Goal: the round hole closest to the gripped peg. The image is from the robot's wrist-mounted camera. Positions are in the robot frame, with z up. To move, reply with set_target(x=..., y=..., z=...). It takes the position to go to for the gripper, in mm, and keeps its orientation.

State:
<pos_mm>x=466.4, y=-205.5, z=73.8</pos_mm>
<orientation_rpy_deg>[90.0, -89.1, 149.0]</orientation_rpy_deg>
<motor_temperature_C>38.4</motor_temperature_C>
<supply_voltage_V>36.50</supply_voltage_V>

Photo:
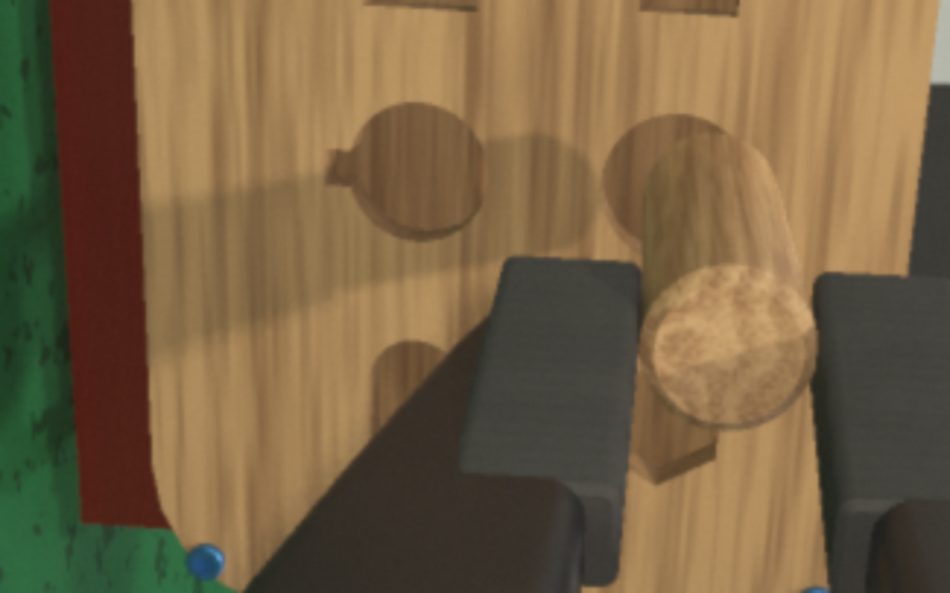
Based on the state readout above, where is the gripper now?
x=466.4, y=-205.5, z=73.8

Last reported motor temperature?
38.4 C
